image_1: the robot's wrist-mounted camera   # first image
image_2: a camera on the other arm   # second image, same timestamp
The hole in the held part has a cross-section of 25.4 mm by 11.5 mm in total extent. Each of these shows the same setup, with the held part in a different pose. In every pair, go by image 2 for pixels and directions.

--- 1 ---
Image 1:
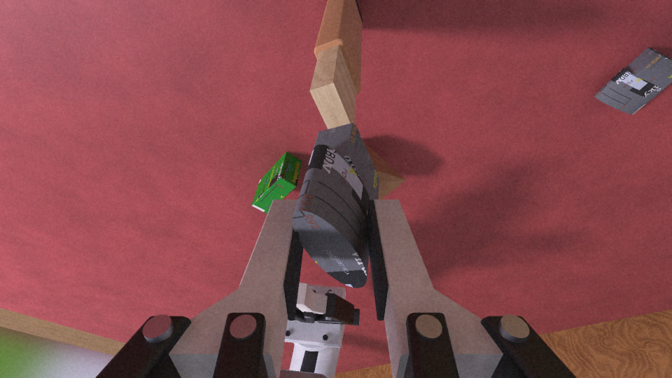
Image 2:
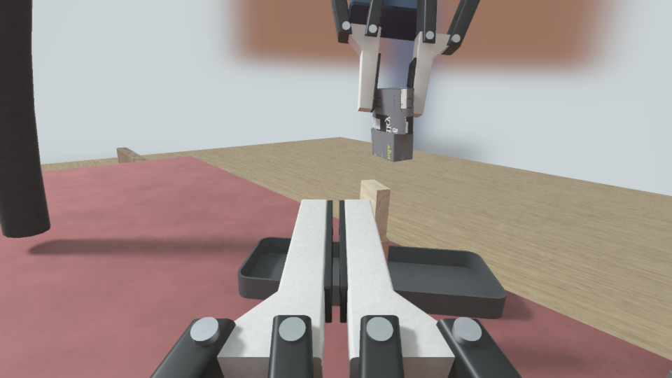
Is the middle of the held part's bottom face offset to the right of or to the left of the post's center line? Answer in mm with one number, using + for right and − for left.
8.4
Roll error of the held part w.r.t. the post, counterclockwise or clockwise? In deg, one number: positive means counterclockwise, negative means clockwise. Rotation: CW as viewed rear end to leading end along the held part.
2
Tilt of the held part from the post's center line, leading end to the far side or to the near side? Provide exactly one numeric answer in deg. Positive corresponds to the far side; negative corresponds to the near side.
3
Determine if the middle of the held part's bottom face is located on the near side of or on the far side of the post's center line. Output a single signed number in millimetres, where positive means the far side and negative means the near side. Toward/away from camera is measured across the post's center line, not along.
-3.7
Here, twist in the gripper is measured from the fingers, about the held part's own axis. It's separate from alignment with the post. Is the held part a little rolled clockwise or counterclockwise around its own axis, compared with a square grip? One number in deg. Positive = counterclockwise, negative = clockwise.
23

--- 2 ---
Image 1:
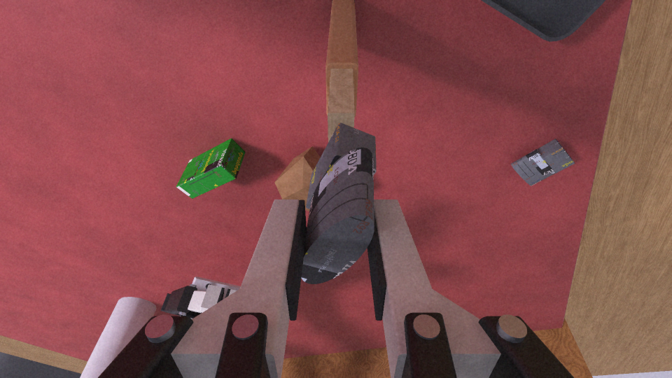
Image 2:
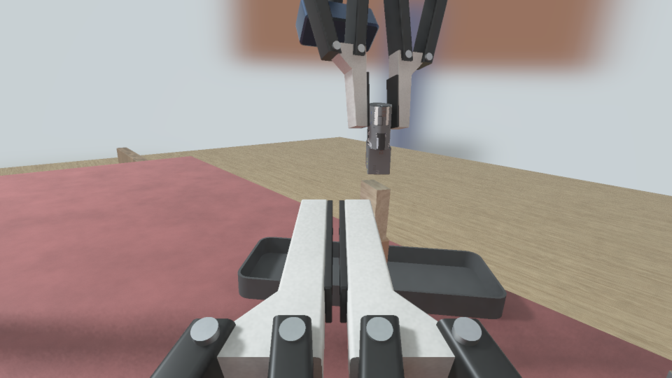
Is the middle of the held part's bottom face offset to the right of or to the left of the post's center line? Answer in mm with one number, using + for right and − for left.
0.2
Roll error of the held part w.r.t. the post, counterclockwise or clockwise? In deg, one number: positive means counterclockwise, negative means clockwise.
-23
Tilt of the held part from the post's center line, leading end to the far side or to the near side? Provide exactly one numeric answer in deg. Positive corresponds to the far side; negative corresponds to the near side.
2
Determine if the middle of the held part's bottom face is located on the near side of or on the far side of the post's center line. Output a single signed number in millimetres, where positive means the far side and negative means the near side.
0.4
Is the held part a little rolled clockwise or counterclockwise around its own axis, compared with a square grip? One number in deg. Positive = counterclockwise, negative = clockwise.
-23

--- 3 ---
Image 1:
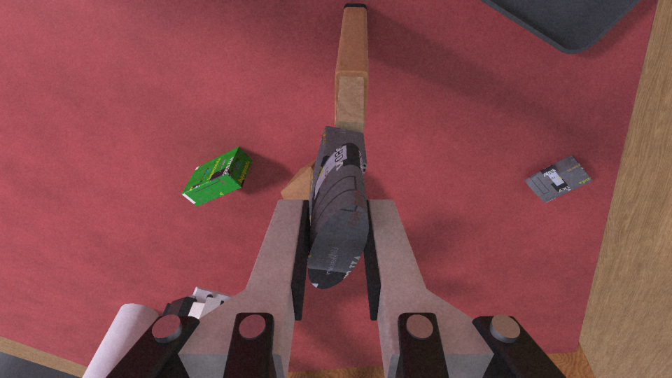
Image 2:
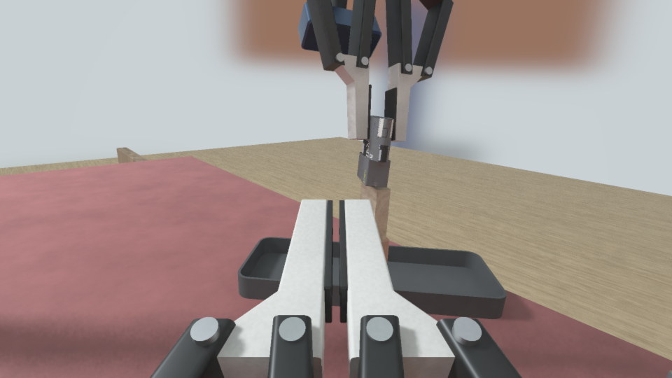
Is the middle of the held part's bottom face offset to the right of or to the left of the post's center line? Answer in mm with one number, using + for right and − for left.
-2.9
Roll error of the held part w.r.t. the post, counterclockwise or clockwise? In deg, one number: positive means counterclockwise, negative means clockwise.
-13
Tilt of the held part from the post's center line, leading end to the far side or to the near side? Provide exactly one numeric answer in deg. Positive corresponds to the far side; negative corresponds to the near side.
-2
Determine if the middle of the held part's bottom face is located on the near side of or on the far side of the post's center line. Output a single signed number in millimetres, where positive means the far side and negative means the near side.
-4.4
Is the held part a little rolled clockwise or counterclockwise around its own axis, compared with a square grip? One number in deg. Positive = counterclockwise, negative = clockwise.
-13

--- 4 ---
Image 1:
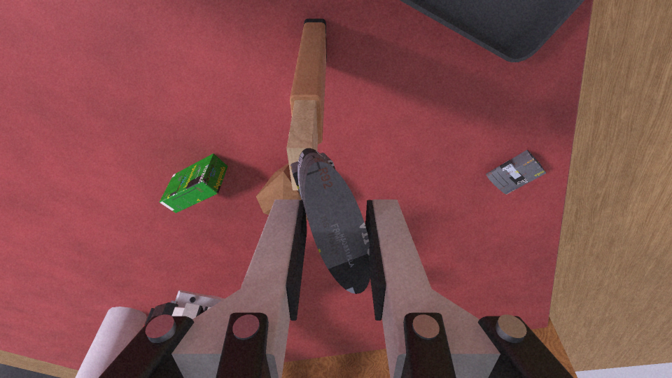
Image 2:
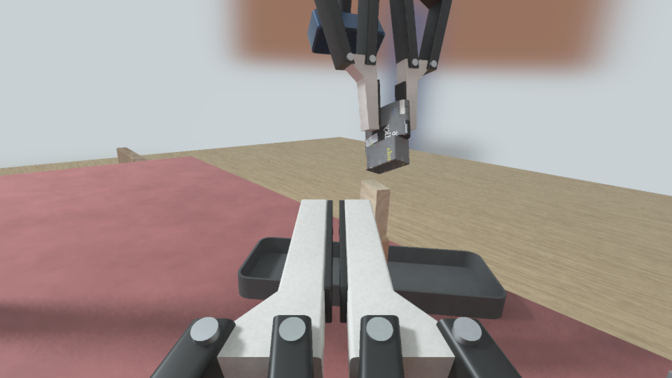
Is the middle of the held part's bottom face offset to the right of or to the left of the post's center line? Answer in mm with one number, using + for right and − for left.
6.6
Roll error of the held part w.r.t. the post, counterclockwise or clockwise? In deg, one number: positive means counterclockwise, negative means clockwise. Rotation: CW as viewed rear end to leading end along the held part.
14
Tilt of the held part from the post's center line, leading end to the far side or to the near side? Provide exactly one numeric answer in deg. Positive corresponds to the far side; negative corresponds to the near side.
-32
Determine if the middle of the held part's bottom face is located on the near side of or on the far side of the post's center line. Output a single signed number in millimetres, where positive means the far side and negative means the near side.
3.4
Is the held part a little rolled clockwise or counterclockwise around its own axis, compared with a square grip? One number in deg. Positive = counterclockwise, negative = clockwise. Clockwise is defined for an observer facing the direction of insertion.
18
